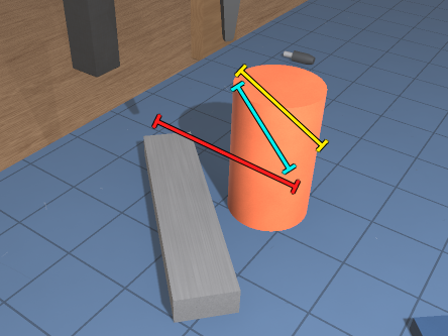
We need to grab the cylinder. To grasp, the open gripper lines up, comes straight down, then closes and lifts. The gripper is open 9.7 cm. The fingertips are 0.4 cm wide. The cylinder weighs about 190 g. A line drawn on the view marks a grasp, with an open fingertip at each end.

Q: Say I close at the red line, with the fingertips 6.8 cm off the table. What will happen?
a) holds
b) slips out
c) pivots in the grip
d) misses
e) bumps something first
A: d
